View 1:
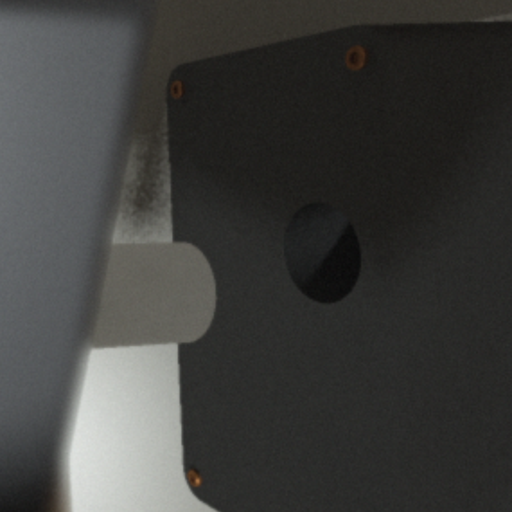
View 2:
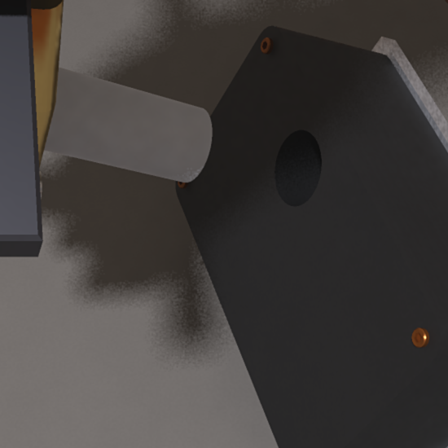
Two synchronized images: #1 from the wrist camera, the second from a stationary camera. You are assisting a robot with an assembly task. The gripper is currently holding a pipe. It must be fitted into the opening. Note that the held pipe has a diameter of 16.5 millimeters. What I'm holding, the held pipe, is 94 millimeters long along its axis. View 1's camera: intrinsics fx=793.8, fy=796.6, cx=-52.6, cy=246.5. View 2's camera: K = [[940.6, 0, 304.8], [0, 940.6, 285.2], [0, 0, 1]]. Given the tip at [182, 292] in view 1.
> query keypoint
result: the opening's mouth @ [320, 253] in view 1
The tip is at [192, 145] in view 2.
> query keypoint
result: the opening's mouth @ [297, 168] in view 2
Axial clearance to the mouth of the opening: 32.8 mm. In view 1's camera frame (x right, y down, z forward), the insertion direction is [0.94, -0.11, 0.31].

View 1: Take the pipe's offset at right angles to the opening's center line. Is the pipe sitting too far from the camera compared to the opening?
No
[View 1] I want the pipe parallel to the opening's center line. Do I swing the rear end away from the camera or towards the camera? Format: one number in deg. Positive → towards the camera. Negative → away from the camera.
-3.3
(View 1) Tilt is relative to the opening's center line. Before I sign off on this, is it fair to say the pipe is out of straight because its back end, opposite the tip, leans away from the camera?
No
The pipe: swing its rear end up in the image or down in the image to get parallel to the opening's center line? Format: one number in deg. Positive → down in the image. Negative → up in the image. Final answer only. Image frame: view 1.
5.0
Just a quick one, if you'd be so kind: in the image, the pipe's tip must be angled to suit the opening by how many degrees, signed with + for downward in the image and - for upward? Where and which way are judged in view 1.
-5.0°
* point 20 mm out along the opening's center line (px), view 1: [229, 266]
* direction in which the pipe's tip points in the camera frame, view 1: [0.93, -0.02, 0.36]
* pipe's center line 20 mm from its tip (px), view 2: [107, 123]
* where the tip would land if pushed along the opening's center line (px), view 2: [310, 162]
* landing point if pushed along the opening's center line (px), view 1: [339, 268]
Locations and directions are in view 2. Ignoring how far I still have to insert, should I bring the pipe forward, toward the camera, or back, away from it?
I should bring it back.
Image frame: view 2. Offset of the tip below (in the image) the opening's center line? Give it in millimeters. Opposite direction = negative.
-1.8
